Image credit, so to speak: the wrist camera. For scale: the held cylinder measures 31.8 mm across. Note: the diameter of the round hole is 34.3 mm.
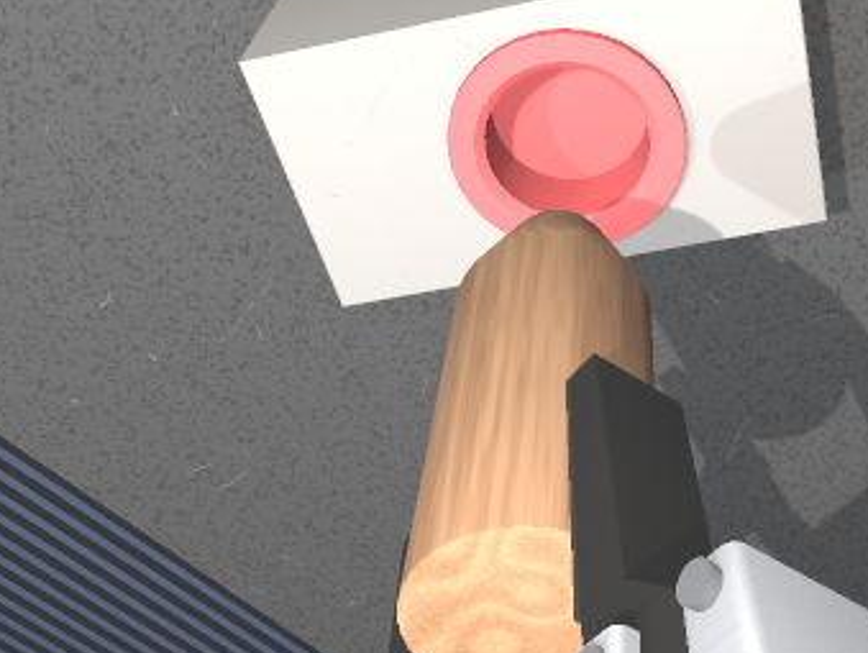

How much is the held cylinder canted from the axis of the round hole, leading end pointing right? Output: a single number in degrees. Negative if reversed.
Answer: 0
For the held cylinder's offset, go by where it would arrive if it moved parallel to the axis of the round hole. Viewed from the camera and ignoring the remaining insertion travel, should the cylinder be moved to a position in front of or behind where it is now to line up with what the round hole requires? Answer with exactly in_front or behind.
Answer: behind
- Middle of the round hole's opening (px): x=567, y=149
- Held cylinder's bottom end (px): x=558, y=253
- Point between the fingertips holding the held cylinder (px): x=537, y=476
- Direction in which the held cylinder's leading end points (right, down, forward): [0.00, -0.60, 0.80]
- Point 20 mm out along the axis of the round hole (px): x=563, y=197
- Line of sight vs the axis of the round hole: 27 degrees
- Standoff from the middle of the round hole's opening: 43 mm
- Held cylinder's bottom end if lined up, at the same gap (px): x=557, y=263
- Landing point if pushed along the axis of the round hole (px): x=567, y=139
